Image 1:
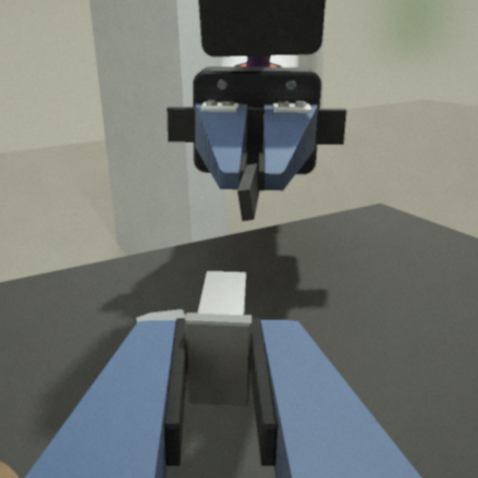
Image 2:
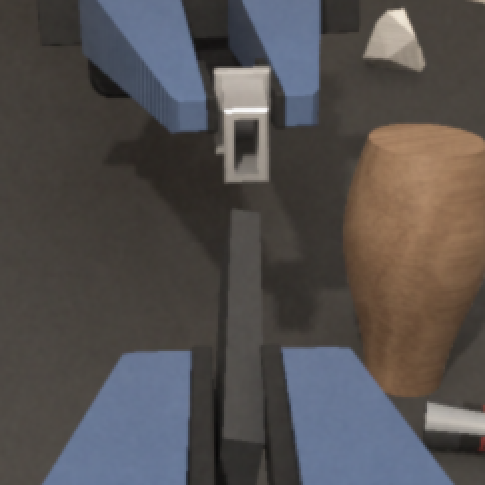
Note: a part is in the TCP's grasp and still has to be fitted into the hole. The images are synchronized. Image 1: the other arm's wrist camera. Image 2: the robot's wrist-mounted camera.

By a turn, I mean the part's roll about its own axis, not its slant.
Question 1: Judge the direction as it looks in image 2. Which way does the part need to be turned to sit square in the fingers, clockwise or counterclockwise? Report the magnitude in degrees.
counterclockwise, 10°
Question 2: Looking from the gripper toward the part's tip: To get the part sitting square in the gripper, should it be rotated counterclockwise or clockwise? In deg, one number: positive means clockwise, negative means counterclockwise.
-10
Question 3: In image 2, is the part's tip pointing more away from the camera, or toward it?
away
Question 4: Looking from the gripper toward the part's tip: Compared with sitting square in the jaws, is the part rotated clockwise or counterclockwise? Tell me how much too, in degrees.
clockwise, 10°
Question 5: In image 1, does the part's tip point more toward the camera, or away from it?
toward
